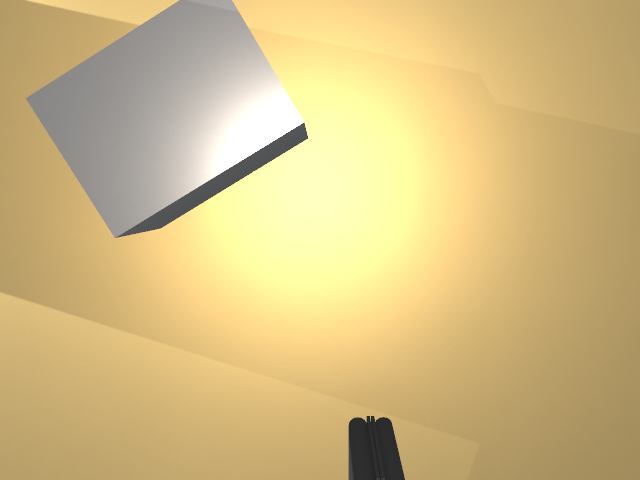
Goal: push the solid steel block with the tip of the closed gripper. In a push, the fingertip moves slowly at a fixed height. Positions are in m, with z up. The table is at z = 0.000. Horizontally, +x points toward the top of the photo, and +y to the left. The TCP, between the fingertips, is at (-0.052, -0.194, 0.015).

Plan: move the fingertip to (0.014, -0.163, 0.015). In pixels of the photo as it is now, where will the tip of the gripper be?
(220, 144)

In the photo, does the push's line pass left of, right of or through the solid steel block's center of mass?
Right of it

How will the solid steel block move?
It slides, and turns counterclockwise by about 20° (seen from above).
